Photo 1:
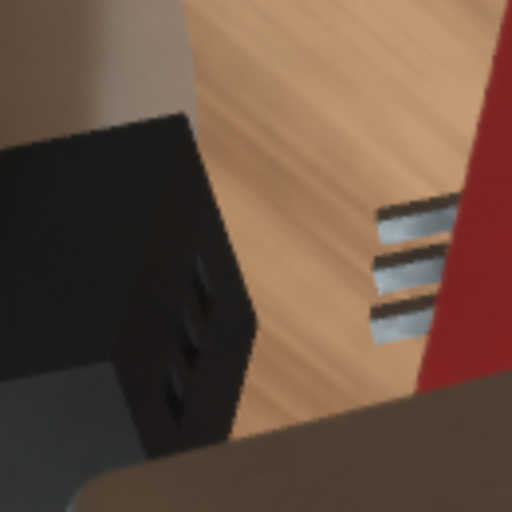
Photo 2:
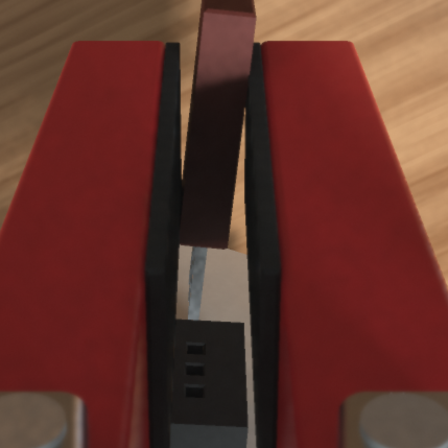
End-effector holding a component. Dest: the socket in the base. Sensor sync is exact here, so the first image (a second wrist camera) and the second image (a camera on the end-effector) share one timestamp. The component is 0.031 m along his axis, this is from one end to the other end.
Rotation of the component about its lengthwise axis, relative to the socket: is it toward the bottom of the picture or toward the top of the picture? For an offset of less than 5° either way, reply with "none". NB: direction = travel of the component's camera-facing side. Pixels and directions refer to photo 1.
none

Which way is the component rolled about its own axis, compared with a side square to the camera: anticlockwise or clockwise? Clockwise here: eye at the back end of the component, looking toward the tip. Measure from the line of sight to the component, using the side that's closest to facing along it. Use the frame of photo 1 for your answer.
anticlockwise

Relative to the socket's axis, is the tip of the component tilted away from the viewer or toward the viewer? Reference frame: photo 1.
toward

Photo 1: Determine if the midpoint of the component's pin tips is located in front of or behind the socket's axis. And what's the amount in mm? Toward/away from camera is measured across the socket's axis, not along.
behind, 0.6 mm
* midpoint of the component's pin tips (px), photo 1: (376, 275)
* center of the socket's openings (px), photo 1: (189, 340)
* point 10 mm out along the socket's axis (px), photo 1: (442, 290)
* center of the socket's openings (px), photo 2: (194, 369)
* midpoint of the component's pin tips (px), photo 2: (193, 299)
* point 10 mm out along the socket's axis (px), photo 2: (200, 283)
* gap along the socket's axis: 7.4 mm
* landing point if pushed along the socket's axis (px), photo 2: (189, 362)
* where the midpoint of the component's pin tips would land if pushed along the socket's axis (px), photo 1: (188, 313)

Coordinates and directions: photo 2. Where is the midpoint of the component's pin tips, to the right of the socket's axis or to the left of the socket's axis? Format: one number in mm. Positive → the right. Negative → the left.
-0.6

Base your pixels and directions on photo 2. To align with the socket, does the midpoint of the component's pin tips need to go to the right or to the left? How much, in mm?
right, 0.6 mm
